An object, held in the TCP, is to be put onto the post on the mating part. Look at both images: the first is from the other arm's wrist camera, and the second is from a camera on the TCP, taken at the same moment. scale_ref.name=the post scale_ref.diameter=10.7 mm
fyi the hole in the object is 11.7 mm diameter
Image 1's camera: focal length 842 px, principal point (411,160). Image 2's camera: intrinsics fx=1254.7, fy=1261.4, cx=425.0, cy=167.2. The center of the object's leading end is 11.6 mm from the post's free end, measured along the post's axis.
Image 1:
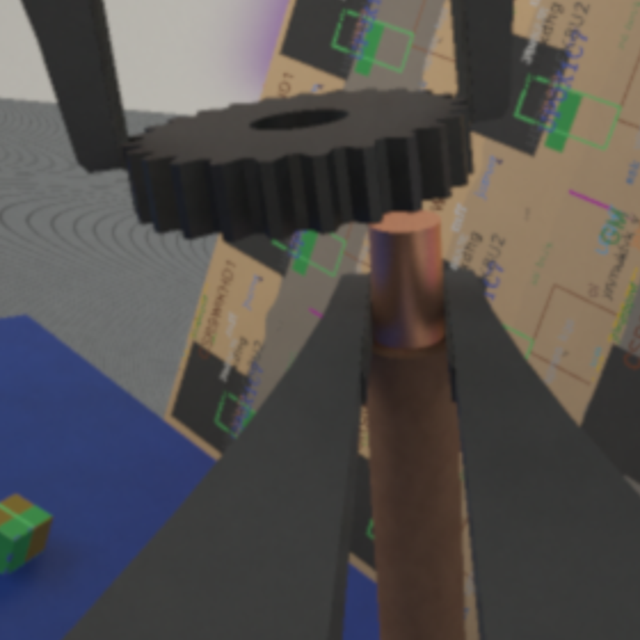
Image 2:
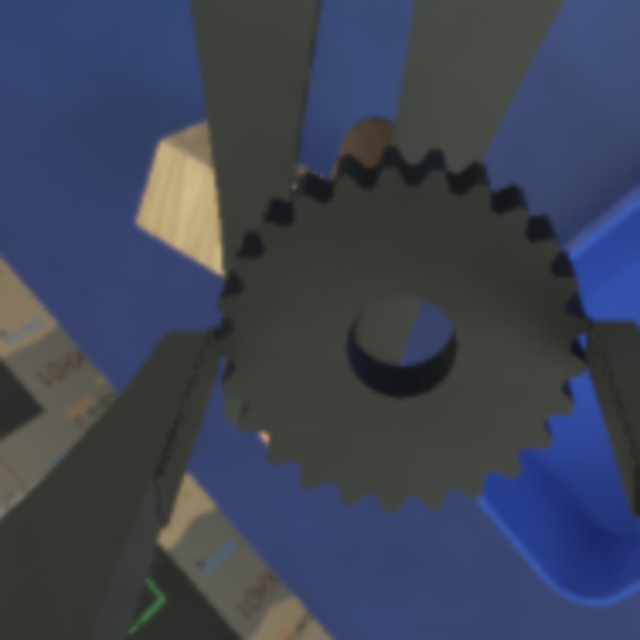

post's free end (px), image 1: (404,220)
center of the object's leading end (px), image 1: (307,184)
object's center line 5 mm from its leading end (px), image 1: (302,143)
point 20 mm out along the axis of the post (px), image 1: (398,84)
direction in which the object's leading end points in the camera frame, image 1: [0.10, 0.97, 0.24]
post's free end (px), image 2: (296,416)
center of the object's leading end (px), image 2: (402,317)
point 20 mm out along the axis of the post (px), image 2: (270,503)
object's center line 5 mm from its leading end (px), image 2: (401,336)
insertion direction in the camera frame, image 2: [0.04, -0.29, 0.96]
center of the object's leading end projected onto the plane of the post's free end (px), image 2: (408,278)
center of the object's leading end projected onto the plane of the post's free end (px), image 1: (314,275)
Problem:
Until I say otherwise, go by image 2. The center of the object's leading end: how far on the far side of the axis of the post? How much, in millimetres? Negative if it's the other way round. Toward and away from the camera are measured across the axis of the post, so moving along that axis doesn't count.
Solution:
-21
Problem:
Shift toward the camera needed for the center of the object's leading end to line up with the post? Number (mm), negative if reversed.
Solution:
-21
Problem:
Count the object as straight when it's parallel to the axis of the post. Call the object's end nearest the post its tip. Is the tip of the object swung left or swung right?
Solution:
It's swung left.
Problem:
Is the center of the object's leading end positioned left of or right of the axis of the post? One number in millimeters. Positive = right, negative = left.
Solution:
+9
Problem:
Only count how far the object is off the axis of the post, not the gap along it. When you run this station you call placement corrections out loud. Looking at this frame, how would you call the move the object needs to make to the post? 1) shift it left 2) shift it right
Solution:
1
